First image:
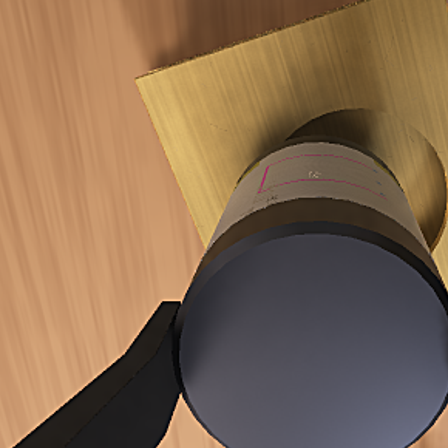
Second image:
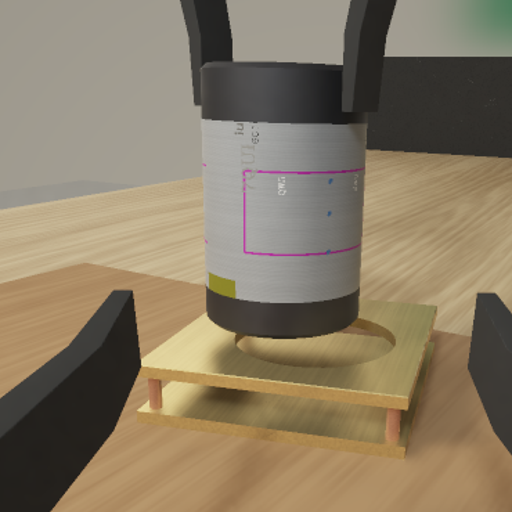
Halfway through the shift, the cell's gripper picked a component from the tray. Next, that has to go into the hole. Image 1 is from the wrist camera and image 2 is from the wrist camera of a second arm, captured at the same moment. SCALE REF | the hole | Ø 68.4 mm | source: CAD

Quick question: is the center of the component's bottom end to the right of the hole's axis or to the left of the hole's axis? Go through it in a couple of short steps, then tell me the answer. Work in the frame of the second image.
Leading end at [282, 315], hole at [315, 337]
Gap along the axis ≈ 8.5 mm
Pushed straight in, it lands at [282, 334]
Its miss has a component of 32.6 px left
Scale that way ≈ 2.34 px/mm
Offset = 32.6 / 2.34 = 13.9 mm
Answer: Left

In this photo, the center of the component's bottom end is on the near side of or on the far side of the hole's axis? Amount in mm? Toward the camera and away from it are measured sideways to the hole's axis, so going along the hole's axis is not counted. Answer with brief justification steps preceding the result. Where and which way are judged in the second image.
The second image: leading end at [282, 315], hole at [315, 337]
The first image: leading end at [318, 227], hole at [355, 206]
Let g be the gap along the axis, d the offset away from the second image's camera, and s the offset to the right in the second image
s ≈ -13.9 mm
In the second image it looks 8.9 mm out along the axis: 0.94 g + 0.34 d + 0.01 s = 8.9
In the first image it looks 4.7 mm out along the axis: 0.29 g - 0.88 d - 0.37 s = 4.7
Solving: g = 8.4 mm, d = 3.3 mm
Answer: Far side, 3.3 mm

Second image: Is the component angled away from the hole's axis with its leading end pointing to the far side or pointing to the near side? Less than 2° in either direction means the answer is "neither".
neither
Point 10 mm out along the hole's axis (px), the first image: [356, 215]
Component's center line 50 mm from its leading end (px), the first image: [318, 280]
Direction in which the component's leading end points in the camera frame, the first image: [-0.02, -0.45, 0.89]
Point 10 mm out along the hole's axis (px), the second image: [315, 314]
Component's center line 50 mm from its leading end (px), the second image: [284, 197]
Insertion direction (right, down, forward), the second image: [-0.02, 0.95, 0.32]
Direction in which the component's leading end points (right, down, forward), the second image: [-0.03, 0.95, 0.31]
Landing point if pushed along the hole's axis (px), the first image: [318, 219]

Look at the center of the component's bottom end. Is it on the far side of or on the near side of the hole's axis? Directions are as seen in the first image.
Far side
